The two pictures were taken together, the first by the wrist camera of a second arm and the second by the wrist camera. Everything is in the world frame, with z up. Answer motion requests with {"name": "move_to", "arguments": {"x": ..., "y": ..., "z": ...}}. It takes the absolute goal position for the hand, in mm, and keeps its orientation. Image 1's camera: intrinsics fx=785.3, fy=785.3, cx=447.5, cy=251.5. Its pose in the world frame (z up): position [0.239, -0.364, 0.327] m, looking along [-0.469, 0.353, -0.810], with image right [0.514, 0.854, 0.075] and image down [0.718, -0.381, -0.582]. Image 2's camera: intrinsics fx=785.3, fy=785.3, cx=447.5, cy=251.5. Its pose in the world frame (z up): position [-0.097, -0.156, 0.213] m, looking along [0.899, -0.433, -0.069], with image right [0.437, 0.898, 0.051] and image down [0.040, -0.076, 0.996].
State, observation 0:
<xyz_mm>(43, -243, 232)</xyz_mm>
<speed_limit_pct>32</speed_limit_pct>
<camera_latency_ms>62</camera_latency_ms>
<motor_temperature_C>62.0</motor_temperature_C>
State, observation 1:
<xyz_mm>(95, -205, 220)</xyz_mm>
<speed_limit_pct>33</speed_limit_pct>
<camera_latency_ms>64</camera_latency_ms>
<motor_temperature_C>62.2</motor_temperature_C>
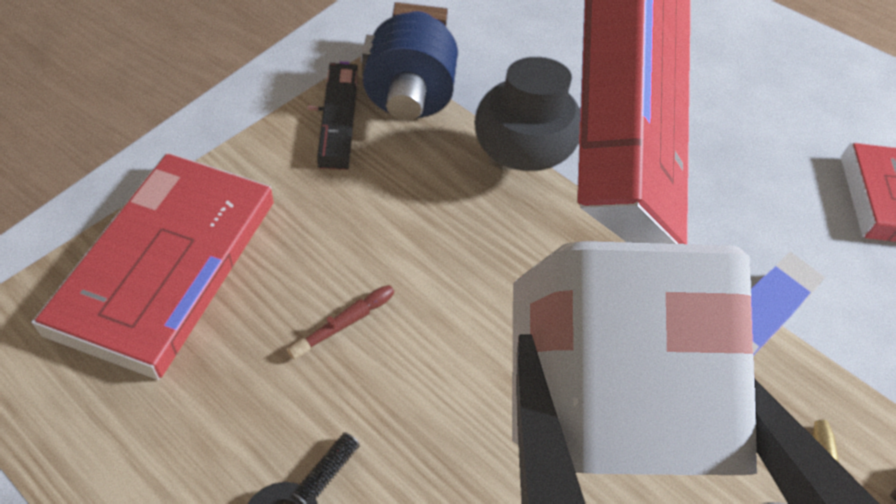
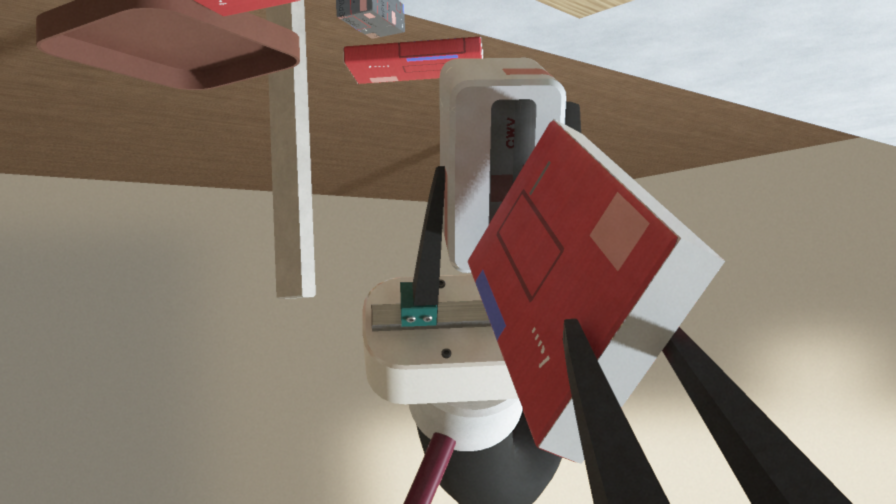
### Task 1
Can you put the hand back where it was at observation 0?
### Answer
{"name": "move_to", "arguments": {"x": 43, "y": -243, "z": 232}}
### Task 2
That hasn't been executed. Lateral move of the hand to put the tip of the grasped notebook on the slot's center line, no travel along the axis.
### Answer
{"name": "move_to", "arguments": {"x": 92, "y": -207, "z": 217}}
